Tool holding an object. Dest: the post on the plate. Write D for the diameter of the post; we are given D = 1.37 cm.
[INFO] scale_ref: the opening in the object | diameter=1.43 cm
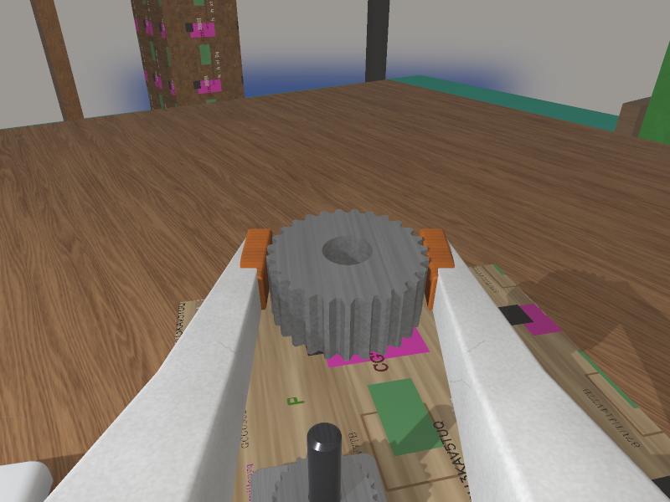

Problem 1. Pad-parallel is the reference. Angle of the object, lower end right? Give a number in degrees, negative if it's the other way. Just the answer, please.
0
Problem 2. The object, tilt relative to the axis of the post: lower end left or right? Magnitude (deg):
0 degrees
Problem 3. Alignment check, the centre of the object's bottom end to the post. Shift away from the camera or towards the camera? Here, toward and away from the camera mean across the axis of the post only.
Away
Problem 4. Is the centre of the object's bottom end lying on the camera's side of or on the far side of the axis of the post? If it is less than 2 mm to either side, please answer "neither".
Camera's side
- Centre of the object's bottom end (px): (346, 304)
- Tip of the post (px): (324, 433)
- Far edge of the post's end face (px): (324, 423)
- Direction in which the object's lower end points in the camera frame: [0.00, 0.81, 0.58]
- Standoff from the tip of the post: 6.7 cm
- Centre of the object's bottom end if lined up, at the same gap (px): (323, 292)
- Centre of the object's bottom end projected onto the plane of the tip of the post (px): (343, 446)
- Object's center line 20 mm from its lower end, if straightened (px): (347, 247)
